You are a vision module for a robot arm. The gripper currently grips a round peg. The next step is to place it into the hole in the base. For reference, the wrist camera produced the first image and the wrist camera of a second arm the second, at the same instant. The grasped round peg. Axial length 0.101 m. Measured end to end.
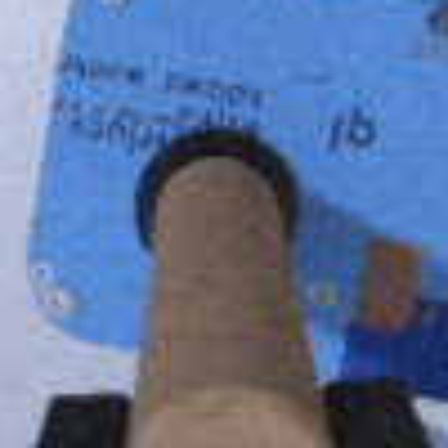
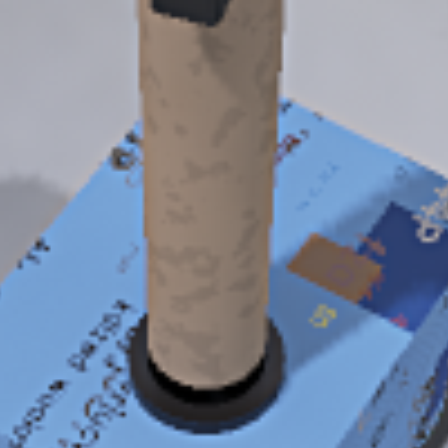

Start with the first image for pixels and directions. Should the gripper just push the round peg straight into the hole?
Yes. It's lined up and straight, so push it straight in.
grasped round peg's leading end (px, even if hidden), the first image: (217, 216)
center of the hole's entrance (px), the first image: (216, 211)
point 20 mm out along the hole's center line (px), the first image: (218, 244)
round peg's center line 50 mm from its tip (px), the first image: (222, 315)
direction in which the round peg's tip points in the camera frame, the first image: [-0.06, -0.22, 0.97]
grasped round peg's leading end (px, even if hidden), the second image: (206, 342)
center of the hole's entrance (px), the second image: (206, 355)
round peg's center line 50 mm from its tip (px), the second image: (209, 100)
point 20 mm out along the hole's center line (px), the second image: (207, 270)
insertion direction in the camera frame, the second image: [-0.06, 0.49, 0.87]
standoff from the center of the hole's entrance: 3.3 mm
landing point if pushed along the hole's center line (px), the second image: (206, 355)
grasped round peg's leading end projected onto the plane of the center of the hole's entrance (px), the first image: (216, 211)
